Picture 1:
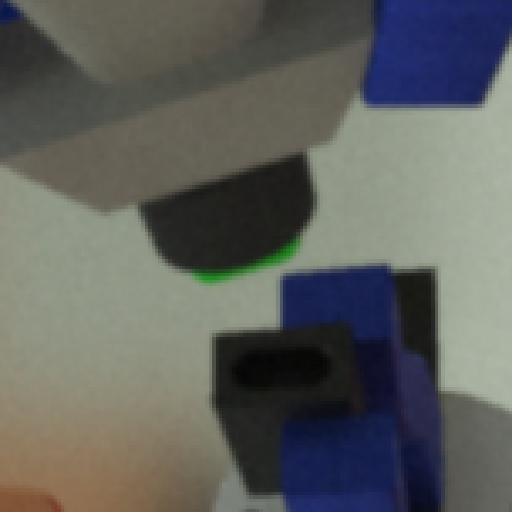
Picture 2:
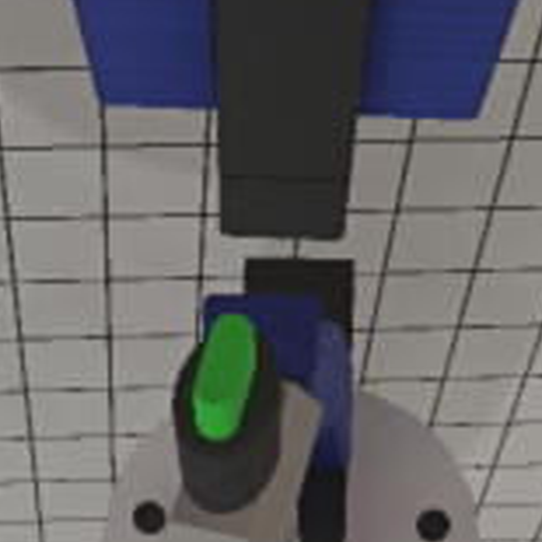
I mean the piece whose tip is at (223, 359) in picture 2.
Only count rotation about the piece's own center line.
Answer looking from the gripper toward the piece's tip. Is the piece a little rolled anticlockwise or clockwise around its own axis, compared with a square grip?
Anticlockwise

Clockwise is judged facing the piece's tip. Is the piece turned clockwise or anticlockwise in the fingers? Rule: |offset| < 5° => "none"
Clockwise

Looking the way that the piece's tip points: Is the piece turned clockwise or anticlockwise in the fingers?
Anticlockwise

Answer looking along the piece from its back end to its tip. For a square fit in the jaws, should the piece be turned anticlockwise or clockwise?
Clockwise
